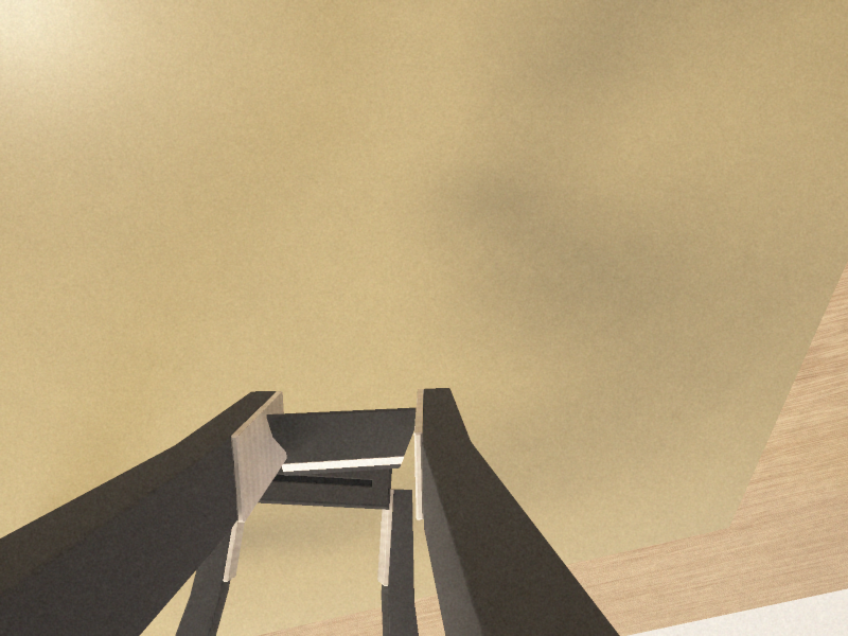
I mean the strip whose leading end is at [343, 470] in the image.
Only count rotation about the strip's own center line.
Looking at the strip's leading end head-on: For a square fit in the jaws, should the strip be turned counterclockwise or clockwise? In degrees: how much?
counterclockwise, 6°
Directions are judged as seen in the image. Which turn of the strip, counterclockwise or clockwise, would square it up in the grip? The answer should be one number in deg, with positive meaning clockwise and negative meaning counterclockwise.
+6
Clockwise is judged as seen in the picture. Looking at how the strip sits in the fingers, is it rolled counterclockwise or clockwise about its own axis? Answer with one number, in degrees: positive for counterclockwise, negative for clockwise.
+6
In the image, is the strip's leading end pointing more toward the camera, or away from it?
away
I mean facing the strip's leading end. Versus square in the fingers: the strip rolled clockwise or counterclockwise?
clockwise
